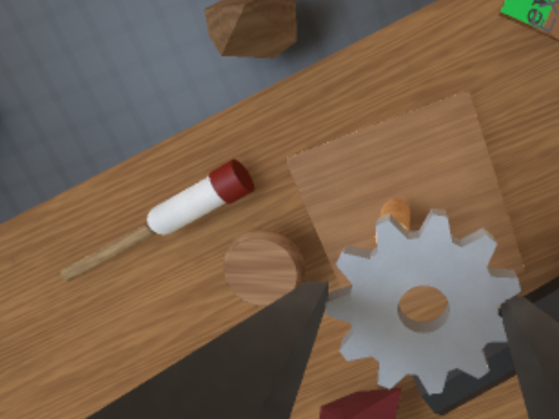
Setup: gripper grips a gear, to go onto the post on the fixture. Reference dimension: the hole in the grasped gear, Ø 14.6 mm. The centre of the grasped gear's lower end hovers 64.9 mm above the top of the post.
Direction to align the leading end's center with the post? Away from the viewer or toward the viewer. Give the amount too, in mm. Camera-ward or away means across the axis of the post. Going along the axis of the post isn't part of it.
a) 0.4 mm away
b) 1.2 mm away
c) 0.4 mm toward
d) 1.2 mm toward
b
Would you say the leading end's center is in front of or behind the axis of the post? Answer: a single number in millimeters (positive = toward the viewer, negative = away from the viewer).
+1.2
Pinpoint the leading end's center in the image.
(423, 299)
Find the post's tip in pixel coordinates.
(392, 237)
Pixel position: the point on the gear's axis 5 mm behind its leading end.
(423, 306)
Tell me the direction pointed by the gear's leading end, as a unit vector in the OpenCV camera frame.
[0.00, -0.32, 0.95]
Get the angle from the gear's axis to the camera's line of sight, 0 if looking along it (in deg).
23 degrees
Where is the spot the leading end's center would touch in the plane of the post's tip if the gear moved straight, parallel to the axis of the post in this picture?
(421, 236)
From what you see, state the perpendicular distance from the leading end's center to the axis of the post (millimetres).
11.8 mm
